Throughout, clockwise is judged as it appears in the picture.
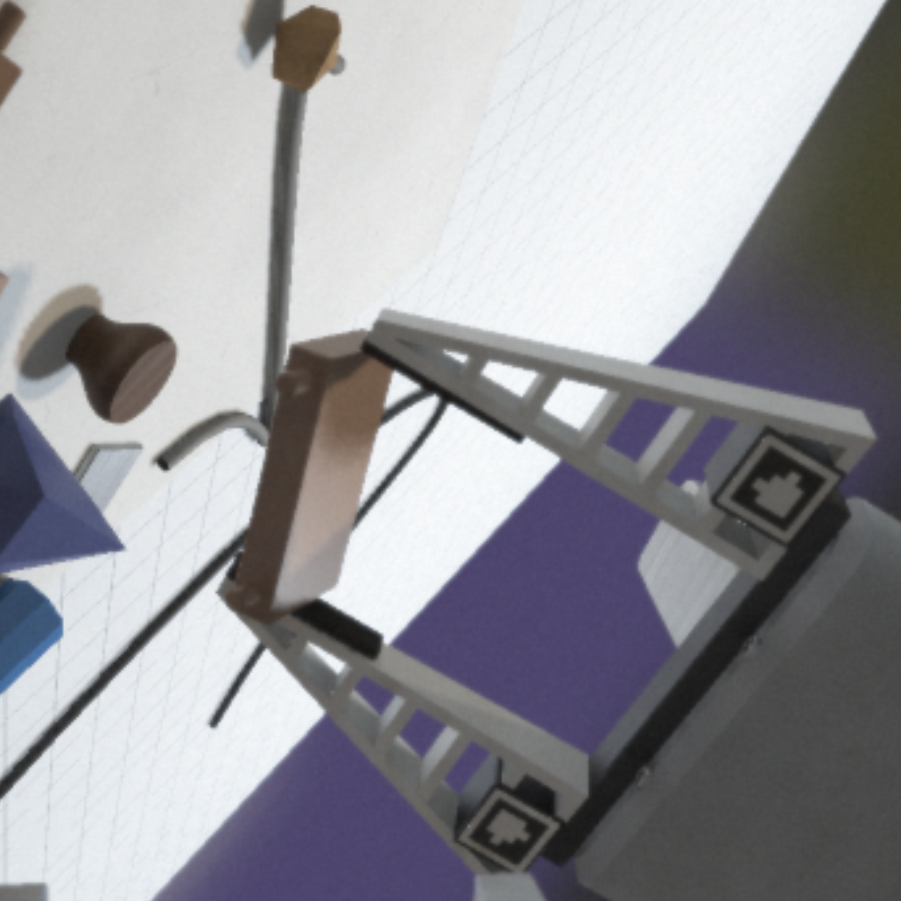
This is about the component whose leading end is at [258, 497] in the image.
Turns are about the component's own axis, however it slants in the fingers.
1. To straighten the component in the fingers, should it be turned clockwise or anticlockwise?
clockwise
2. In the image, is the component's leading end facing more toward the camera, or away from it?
toward
